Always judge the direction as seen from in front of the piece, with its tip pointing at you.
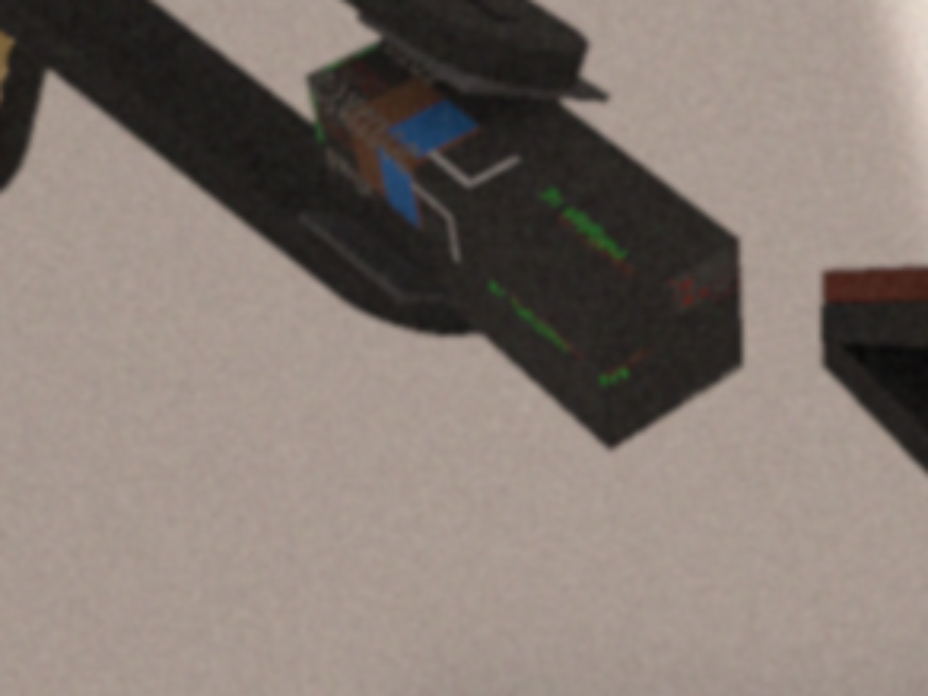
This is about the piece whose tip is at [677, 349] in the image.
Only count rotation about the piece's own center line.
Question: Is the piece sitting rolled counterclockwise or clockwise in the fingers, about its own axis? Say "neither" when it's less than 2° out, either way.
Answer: counterclockwise
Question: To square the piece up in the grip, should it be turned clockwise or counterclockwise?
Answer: clockwise
